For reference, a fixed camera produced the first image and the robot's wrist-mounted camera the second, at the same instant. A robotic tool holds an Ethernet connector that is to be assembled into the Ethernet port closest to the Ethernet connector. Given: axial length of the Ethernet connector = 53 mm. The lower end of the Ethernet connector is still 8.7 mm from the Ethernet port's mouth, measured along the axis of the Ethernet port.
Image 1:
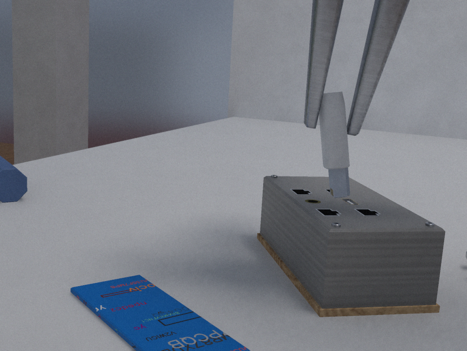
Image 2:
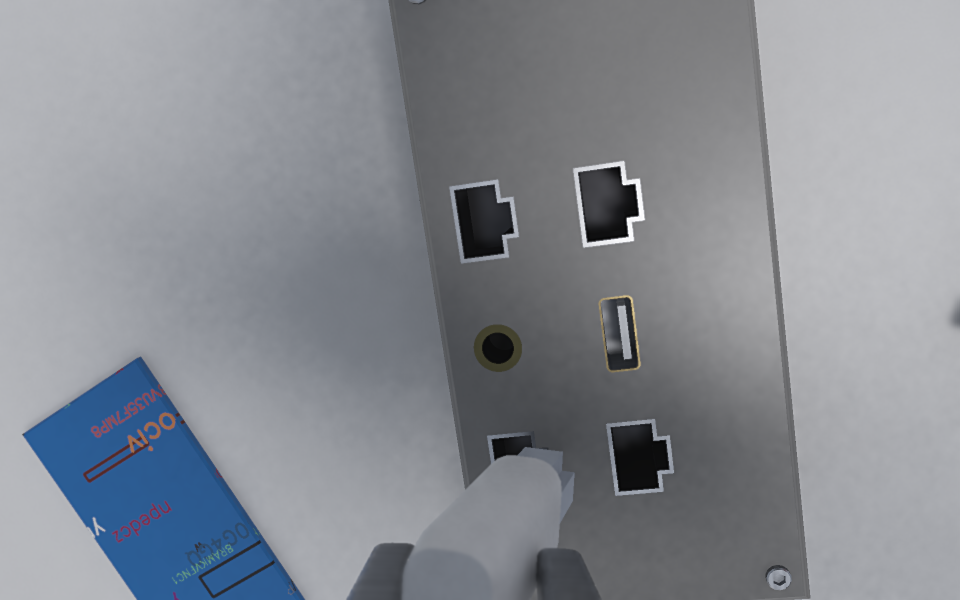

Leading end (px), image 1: (338, 195)
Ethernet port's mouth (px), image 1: (327, 212)
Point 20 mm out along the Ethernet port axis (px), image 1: (330, 174)
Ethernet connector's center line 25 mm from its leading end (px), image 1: (334, 147)
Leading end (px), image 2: (542, 481)
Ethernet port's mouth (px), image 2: (515, 468)
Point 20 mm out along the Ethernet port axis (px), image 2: (504, 514)
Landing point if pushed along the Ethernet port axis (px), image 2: (545, 463)
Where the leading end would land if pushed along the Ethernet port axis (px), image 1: (337, 212)
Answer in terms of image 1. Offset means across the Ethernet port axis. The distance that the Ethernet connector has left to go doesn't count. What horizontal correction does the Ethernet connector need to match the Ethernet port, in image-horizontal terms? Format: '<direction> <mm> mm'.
left 5 mm
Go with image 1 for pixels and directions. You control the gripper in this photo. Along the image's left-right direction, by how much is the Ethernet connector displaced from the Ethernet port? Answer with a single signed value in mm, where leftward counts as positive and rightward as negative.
-5 mm
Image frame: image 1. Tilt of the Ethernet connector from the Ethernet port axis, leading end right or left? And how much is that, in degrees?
10° right
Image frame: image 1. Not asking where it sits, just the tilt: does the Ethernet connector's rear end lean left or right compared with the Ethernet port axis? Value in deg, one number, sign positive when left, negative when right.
10
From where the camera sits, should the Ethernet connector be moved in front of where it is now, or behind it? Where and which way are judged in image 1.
in front
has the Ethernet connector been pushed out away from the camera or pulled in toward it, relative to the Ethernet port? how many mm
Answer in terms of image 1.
pushed out away from the camera, 2 mm
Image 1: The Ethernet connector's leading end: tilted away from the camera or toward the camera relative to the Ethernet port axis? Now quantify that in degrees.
3° toward
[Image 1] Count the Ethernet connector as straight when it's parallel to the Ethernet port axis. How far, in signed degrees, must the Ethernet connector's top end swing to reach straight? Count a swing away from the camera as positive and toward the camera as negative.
-3°
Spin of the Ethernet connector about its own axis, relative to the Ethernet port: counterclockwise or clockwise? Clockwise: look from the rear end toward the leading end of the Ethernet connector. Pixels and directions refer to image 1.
Clockwise
